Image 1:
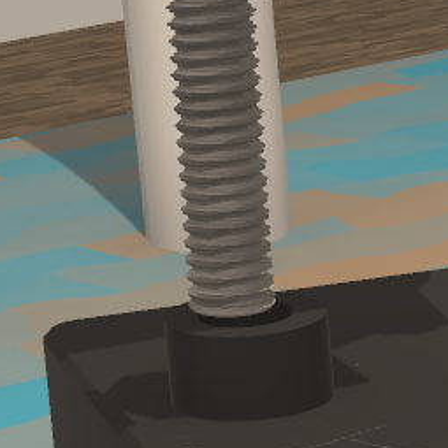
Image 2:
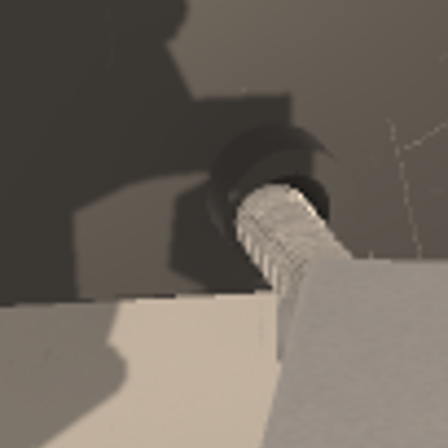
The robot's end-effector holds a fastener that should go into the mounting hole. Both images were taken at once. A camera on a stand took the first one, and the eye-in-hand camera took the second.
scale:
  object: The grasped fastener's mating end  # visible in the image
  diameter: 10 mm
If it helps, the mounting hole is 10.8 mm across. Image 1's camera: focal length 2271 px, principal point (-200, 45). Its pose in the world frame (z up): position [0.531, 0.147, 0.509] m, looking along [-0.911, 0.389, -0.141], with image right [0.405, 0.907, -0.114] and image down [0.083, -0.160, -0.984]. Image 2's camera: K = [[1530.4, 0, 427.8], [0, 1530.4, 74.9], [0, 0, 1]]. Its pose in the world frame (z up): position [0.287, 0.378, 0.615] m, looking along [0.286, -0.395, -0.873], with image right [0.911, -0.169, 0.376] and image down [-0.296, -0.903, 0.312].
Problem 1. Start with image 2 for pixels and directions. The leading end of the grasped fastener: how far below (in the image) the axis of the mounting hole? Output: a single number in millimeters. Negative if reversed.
0.2

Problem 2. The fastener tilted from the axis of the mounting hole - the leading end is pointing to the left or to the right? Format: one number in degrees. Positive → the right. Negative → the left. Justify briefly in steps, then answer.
Leading end at (270, 218)
10 mm back along its center line: (294, 248)
If it were straight, that would be at (293, 249)
The difference has a component of 0.4 px to the right
At about 7.8 px/mm, that's 0.4 / 7.8 = 0.1 mm
Its back end leans asin(0.1 / 10) = 1° that way, so its leading end points to the left
Final answer: -1

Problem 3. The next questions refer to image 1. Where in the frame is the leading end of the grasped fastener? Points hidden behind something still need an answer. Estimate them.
(232, 306)

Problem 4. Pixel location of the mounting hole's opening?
(244, 313)

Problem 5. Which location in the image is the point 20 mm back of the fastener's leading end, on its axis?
(219, 132)

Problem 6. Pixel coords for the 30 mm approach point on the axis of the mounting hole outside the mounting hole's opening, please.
(221, 48)

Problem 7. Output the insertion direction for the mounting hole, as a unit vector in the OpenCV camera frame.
[0.11, 0.98, 0.14]

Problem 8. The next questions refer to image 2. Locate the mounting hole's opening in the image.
(291, 212)

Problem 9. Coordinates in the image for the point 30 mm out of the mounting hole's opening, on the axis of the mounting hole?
(369, 315)

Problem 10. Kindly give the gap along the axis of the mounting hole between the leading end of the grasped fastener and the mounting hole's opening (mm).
0.2

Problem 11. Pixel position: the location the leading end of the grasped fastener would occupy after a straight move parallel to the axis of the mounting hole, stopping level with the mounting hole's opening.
(270, 217)

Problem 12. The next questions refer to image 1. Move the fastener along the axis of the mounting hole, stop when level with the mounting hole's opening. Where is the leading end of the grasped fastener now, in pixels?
(232, 308)

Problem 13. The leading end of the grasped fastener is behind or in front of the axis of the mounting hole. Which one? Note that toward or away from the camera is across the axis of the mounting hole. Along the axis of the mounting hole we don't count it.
Behind

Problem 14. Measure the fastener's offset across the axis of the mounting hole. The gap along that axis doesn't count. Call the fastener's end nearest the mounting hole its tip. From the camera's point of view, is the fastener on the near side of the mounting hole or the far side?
The far side.
